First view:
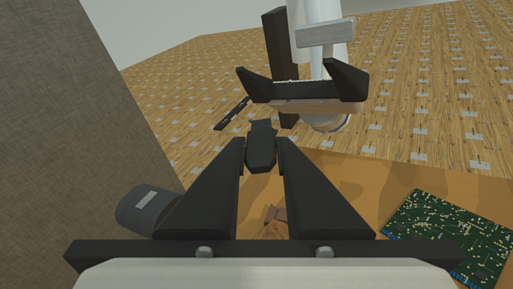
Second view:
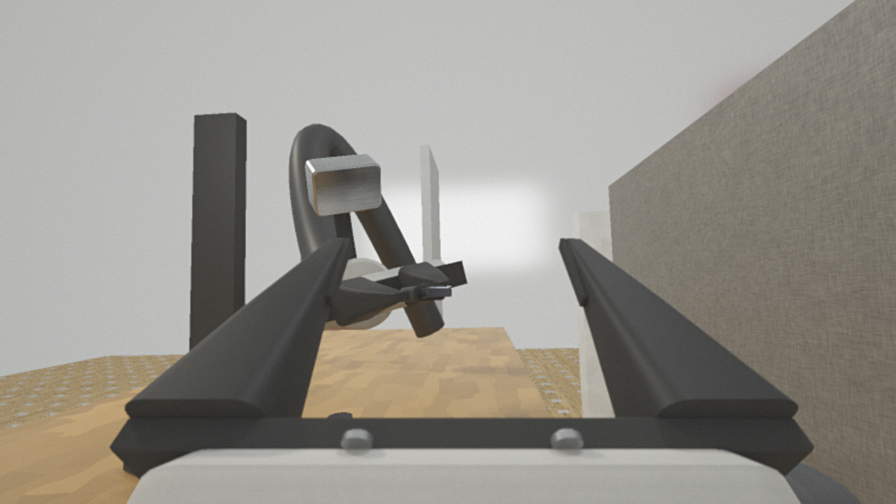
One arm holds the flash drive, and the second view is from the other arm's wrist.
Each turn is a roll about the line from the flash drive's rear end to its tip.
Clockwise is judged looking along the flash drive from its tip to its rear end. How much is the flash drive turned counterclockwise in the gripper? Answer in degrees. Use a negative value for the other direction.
-12

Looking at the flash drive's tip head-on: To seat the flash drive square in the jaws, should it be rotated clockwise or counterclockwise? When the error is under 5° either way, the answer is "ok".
counterclockwise

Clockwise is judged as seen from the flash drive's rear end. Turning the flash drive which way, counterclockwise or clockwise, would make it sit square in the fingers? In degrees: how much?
clockwise, 12°
